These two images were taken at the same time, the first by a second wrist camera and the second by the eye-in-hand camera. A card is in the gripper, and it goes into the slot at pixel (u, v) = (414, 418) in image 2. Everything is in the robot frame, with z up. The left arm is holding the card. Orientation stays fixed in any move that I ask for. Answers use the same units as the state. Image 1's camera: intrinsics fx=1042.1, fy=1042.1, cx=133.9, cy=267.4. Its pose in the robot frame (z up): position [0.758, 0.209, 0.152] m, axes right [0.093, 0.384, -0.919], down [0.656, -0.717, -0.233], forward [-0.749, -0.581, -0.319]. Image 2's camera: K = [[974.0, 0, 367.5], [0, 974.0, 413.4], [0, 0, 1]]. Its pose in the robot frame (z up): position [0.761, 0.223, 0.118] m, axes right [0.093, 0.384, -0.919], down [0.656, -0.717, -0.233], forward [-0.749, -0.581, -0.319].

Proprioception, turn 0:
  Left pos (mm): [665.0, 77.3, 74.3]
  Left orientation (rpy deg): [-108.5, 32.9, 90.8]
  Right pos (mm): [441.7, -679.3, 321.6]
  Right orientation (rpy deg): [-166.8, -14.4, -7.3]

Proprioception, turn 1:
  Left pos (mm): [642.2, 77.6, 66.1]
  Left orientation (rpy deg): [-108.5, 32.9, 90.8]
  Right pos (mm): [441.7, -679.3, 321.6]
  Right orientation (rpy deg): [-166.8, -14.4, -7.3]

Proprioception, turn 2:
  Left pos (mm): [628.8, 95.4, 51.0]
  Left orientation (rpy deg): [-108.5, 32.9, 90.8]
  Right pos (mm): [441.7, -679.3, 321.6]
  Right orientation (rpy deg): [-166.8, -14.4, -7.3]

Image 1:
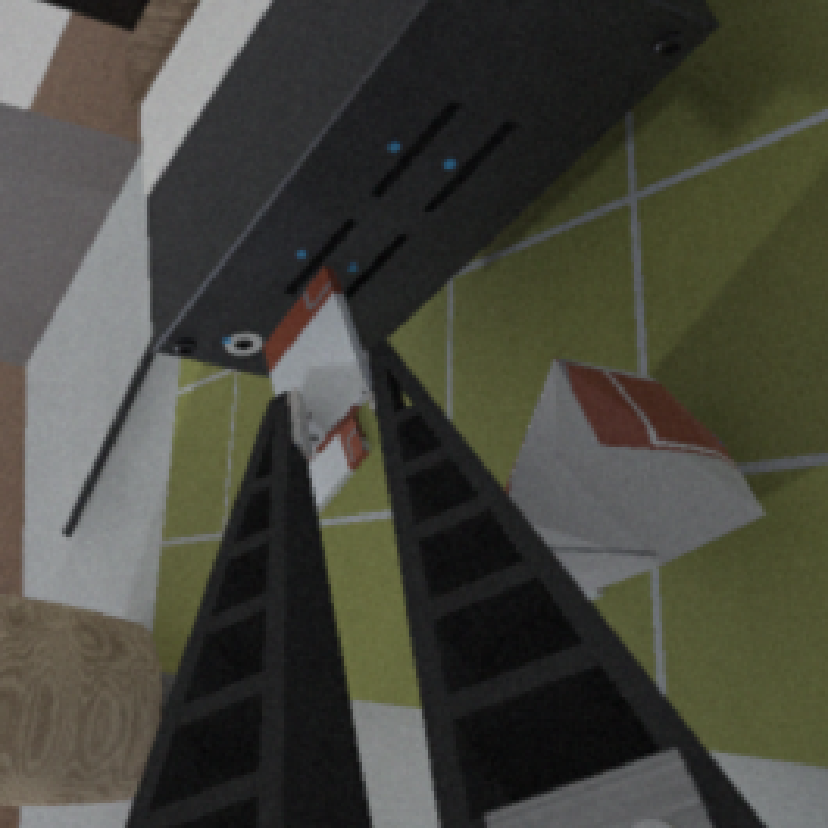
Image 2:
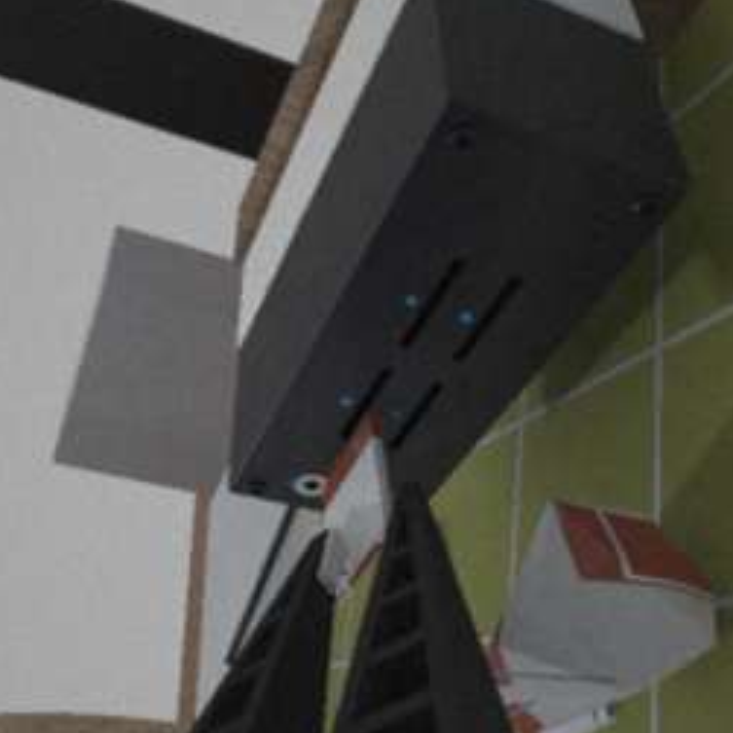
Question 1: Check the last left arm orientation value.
[-108.5, 32.9, 90.8]
